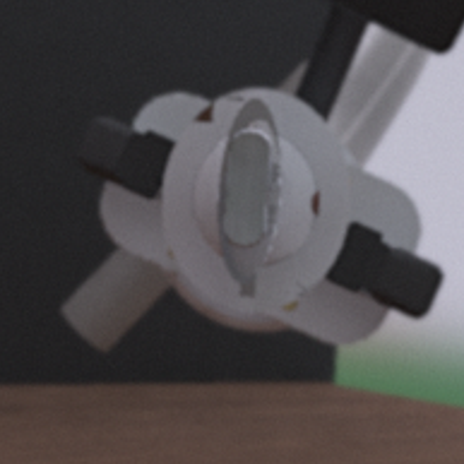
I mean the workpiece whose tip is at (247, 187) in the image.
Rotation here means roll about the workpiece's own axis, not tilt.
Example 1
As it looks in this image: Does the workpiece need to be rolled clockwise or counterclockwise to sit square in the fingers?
Clockwise
